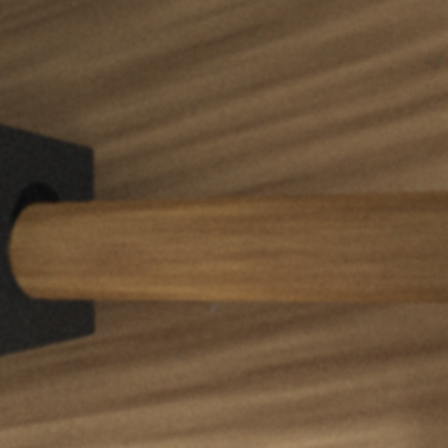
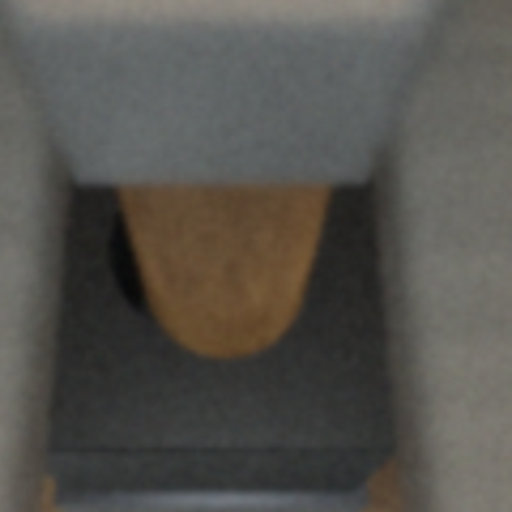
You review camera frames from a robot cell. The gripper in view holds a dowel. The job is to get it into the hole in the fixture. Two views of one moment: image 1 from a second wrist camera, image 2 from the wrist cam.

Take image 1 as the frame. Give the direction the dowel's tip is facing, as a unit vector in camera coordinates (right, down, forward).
[-0.96, 0.01, 0.28]
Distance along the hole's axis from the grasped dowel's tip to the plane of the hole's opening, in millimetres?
0 mm
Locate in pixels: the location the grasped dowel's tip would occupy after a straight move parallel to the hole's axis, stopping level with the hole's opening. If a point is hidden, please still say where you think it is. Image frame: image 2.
[225, 280]
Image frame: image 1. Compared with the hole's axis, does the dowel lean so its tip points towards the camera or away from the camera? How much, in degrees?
away, 1°
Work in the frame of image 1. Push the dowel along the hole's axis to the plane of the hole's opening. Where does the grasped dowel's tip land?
[29, 250]
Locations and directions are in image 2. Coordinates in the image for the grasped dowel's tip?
[225, 280]
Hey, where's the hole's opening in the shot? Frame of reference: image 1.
[41, 232]
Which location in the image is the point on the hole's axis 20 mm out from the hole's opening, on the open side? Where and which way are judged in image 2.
[189, 187]
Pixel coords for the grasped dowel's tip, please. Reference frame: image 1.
[30, 250]
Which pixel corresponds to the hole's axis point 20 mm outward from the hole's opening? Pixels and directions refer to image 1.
[172, 230]
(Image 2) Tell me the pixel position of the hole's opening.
[193, 247]
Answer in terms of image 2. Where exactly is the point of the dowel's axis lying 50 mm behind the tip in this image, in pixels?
[223, 105]
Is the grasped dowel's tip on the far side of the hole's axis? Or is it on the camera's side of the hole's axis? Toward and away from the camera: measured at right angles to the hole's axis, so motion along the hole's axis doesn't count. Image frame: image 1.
camera's side
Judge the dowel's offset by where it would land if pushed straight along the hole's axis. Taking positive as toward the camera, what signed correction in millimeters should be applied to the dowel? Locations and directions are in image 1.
-3 mm
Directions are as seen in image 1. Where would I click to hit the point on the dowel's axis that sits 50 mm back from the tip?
[399, 247]
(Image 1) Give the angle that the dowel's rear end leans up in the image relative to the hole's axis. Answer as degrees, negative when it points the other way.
0
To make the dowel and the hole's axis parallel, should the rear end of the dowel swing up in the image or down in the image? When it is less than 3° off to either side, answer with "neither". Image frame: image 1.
neither
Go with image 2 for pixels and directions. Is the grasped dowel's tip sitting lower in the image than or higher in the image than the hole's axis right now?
lower
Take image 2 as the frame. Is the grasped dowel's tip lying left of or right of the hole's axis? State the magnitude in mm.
right, 3 mm
